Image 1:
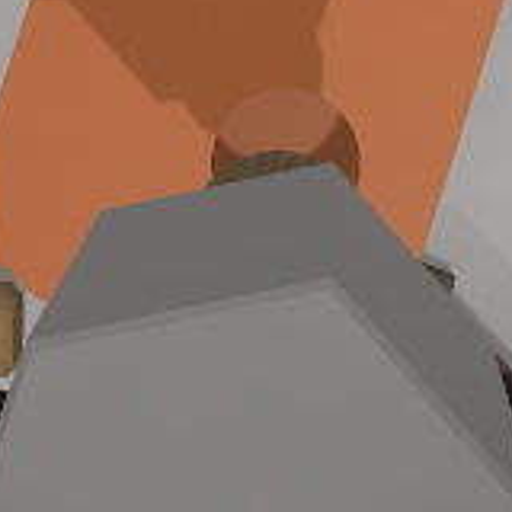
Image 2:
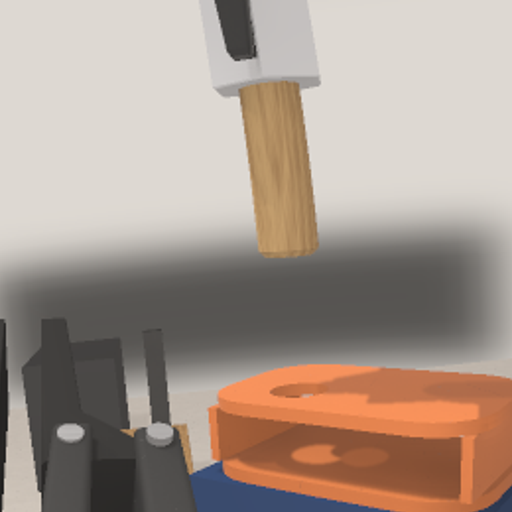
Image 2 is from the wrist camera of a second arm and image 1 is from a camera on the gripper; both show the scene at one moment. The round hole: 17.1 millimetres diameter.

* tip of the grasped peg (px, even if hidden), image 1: (277, 236)
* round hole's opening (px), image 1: (286, 163)
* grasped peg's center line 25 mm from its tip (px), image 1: (268, 306)
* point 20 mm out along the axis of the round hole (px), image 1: (281, 199)
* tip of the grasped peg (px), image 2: (289, 255)
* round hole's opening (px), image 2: (299, 390)
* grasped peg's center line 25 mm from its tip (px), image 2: (279, 164)
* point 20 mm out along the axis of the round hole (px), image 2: (294, 319)
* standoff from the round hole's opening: 37.5 mm
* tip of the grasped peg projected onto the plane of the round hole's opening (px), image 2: (299, 390)
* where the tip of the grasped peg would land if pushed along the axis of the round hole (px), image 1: (287, 162)
